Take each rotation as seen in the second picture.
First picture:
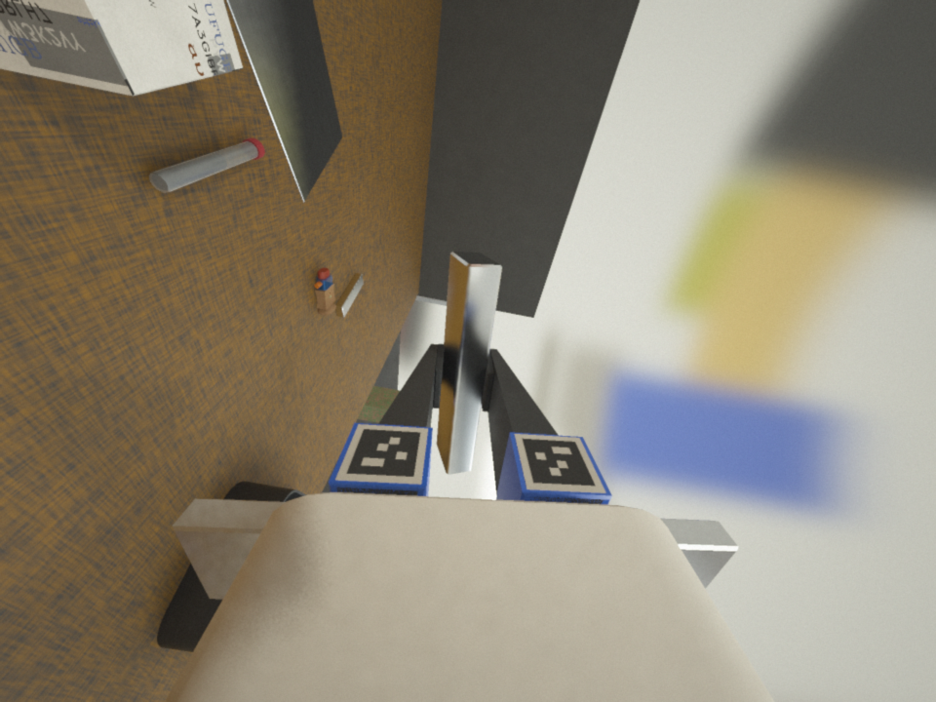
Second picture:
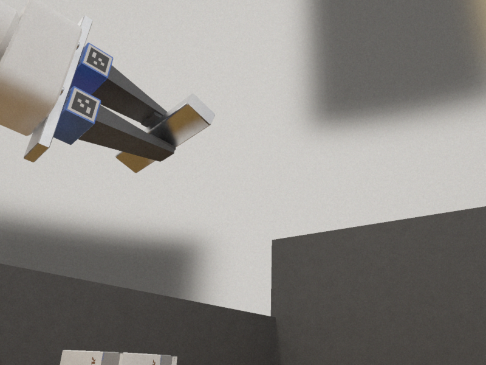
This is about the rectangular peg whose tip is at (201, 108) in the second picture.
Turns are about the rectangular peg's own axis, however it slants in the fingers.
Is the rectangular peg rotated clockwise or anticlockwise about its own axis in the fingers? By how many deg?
clockwise, 16.3°
